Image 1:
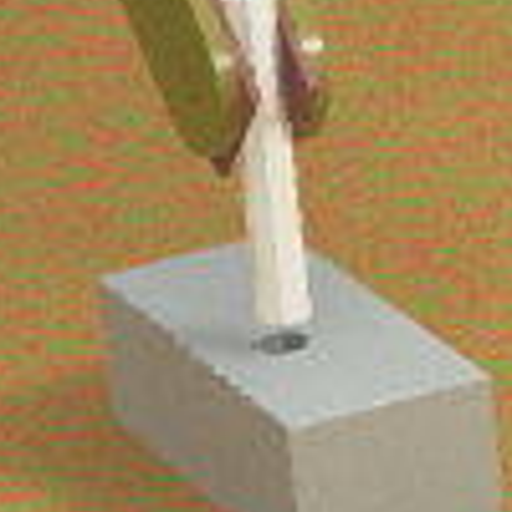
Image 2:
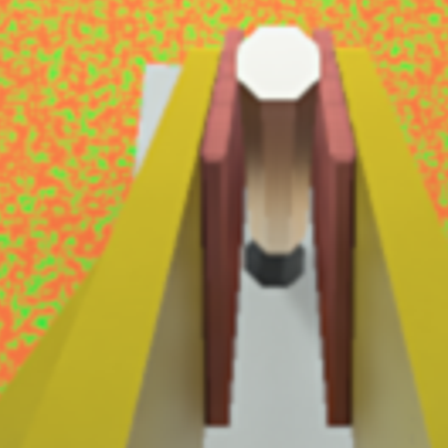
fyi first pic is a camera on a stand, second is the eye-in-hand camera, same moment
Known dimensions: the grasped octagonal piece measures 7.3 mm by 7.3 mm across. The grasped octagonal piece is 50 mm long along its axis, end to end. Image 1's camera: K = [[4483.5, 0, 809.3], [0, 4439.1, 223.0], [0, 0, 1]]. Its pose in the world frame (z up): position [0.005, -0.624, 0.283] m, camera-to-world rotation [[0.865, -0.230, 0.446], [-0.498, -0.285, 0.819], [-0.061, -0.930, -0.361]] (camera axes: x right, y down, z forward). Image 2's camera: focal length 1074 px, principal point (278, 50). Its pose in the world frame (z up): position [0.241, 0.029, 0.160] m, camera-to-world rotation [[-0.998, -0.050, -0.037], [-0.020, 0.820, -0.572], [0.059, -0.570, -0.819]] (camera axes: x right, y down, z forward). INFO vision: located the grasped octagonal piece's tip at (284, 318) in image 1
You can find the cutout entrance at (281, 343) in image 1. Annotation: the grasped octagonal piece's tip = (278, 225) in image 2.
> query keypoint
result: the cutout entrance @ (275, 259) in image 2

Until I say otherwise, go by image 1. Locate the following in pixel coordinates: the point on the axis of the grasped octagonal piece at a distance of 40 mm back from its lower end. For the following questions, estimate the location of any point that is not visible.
(254, 61)

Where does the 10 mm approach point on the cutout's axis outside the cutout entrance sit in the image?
(274, 282)

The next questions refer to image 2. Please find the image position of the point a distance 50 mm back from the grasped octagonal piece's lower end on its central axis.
(278, 63)

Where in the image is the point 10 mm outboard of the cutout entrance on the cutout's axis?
(279, 226)

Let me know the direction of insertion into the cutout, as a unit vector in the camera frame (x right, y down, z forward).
[-0.06, 0.57, 0.82]

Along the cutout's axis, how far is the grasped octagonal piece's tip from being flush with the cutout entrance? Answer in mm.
4.9 mm

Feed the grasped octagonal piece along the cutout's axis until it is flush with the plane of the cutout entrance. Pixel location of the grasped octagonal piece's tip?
(276, 241)

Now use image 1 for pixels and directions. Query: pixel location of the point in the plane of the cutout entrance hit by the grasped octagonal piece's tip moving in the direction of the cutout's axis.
(287, 348)

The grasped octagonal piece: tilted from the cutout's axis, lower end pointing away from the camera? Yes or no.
no

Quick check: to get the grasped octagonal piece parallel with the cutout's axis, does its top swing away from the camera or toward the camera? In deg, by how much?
toward, 9°

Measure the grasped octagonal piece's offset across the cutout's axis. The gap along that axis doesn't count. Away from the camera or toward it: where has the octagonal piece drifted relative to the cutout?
Toward it

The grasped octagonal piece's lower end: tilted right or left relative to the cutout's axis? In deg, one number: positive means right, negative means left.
0

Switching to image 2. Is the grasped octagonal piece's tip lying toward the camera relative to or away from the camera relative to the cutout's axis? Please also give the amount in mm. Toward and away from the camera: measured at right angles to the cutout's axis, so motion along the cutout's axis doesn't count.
away, 2.6 mm

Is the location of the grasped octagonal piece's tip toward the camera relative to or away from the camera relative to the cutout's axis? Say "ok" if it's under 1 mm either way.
away
